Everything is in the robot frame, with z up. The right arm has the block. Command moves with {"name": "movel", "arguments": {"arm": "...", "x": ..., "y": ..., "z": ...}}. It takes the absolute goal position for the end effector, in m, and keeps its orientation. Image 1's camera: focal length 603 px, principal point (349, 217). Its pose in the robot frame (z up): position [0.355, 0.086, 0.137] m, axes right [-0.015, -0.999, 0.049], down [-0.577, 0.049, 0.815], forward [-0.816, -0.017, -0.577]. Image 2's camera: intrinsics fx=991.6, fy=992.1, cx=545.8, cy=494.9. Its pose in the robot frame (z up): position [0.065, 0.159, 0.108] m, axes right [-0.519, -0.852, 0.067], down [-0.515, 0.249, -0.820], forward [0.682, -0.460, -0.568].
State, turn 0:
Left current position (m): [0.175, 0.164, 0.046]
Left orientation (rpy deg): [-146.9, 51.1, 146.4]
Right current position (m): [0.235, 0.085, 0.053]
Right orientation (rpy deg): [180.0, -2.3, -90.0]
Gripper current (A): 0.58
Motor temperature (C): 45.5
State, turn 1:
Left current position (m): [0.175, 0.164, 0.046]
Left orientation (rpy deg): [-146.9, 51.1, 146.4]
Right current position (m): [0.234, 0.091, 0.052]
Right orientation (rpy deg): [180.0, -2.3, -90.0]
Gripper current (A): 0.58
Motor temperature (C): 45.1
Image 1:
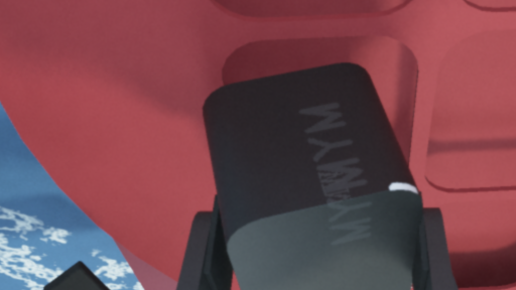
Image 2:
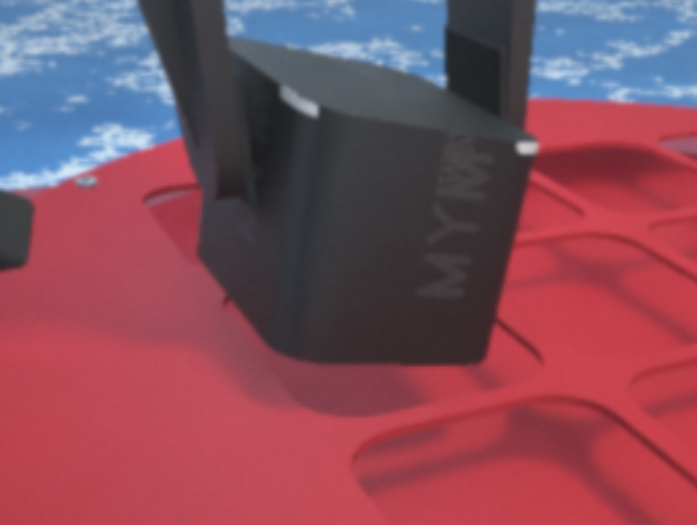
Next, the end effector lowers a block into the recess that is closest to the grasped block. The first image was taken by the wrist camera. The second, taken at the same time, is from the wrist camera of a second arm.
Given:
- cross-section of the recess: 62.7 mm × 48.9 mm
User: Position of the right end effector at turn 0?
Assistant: [0.235, 0.085, 0.053]
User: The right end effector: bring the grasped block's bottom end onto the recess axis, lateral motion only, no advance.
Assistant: {"name": "movel", "arguments": {"arm": "right", "x": 0.234, "y": 0.083, "z": 0.052}}
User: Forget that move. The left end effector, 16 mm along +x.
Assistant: {"name": "movel", "arguments": {"arm": "left", "x": 0.191, "y": 0.164, "z": 0.046}}
